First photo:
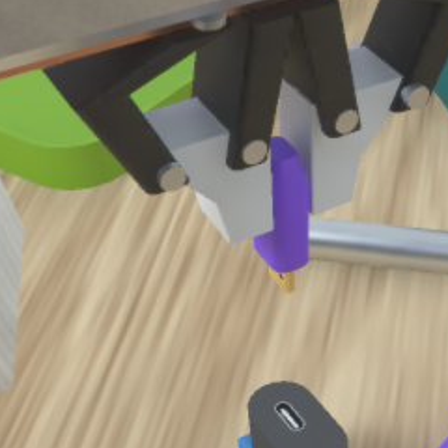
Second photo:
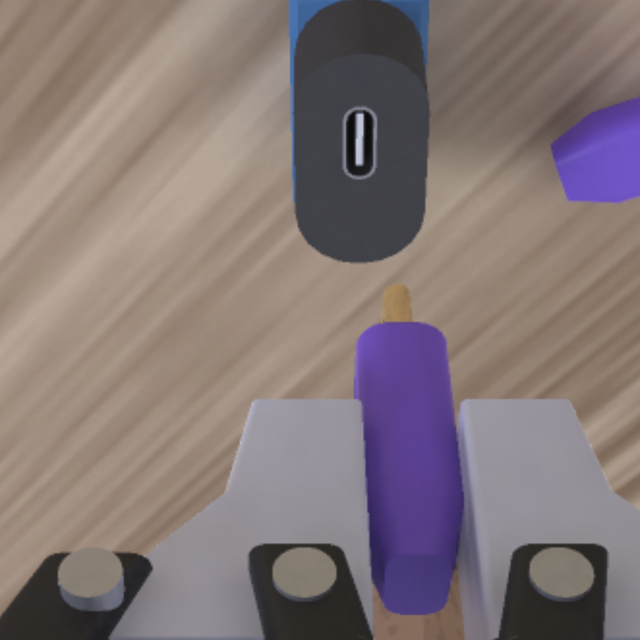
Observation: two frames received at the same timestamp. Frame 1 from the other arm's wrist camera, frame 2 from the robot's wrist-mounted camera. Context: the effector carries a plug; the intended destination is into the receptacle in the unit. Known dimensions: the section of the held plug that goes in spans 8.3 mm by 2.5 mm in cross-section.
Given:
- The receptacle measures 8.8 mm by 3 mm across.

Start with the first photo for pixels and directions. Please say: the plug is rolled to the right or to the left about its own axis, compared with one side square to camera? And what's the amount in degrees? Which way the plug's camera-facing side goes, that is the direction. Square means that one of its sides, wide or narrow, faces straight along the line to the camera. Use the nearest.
28° right
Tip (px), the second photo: [394, 316]
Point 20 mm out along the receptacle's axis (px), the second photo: [364, 250]
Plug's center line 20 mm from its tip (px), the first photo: [279, 201]
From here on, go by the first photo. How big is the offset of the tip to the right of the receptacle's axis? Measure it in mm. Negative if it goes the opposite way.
0.5
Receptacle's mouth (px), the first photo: [289, 416]
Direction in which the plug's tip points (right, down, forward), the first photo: [0.00, 0.74, 0.67]
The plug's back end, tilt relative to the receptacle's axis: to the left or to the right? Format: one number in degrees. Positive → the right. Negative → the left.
2
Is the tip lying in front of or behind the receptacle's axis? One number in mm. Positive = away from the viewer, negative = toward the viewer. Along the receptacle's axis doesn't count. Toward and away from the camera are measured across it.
4.1
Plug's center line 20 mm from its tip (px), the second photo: [407, 474]
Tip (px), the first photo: [282, 281]
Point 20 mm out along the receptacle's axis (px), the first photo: [284, 349]
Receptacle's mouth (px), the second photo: [359, 143]
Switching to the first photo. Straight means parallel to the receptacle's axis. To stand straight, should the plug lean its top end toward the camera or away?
away
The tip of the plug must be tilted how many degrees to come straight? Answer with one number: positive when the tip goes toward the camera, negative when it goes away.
+2°
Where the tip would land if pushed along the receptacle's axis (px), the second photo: [381, 117]
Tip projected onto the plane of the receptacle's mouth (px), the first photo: [291, 402]
